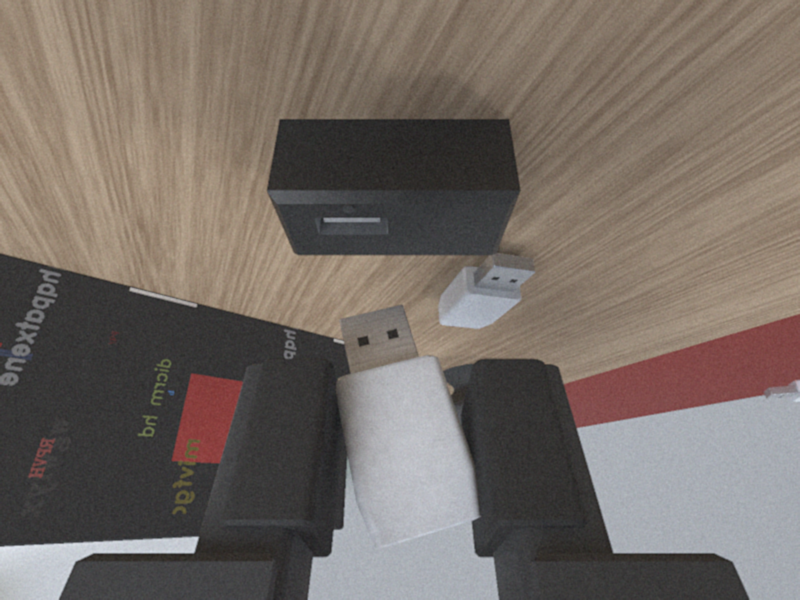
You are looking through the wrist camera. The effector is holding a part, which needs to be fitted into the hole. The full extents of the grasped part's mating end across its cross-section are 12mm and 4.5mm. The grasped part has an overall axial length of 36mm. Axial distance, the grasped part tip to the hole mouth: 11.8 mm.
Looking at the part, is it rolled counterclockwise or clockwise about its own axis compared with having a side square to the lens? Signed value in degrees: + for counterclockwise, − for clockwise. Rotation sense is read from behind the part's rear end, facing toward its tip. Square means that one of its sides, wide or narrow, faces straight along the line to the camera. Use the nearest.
-3

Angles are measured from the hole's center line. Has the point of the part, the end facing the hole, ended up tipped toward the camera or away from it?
Away from it

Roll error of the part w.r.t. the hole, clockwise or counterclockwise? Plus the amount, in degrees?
0°

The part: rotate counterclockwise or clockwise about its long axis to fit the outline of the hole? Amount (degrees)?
0°

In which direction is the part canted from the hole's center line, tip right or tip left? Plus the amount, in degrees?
14° left

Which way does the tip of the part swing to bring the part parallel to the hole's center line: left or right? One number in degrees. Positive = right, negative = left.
14

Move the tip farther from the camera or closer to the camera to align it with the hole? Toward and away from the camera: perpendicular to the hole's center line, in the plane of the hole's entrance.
closer

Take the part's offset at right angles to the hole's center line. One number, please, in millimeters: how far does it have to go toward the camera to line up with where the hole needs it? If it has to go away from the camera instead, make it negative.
+12 mm
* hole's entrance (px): (352, 226)
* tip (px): (371, 316)
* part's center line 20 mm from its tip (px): (398, 420)
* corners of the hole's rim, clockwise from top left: (314, 218), (387, 218), (388, 234), (319, 234)
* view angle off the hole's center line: 55°
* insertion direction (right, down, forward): [0.00, -0.90, 0.44]
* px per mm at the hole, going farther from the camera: 3.4
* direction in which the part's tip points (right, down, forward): [-0.26, -0.82, 0.52]
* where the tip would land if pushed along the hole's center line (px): (373, 262)
